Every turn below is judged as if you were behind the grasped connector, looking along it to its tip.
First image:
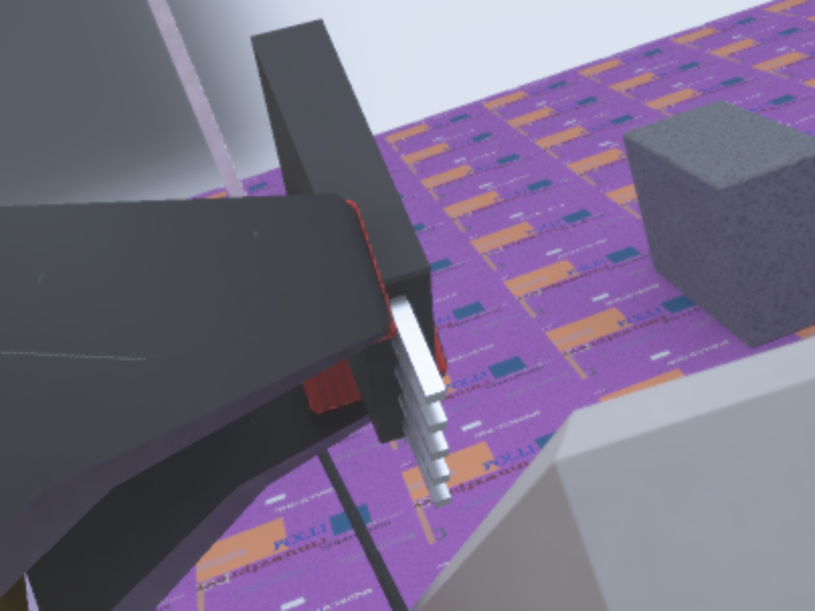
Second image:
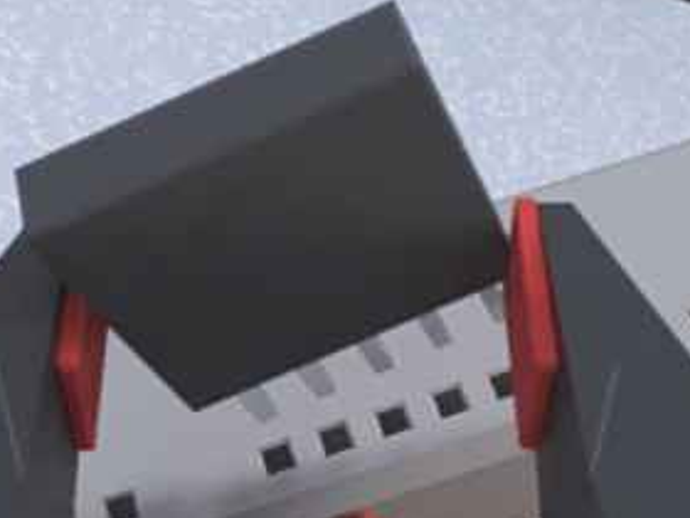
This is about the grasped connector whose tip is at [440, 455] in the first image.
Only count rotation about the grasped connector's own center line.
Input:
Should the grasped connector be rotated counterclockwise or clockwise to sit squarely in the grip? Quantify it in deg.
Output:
clockwise, 15°
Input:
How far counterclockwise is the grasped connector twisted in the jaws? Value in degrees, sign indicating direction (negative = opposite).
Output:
+15
